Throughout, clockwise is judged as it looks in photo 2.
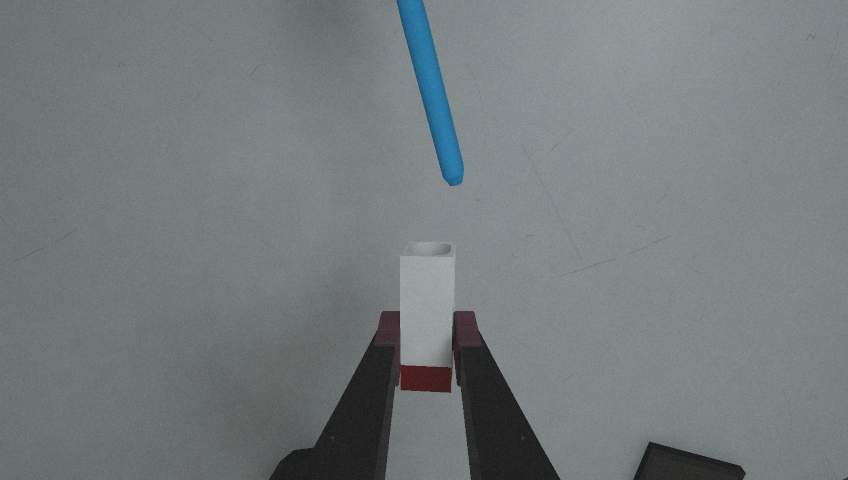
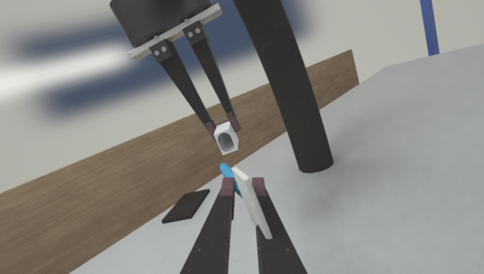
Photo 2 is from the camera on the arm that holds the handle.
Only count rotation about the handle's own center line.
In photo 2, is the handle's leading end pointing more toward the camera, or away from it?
away

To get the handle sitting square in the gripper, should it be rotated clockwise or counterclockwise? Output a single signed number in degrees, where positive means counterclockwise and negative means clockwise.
-21
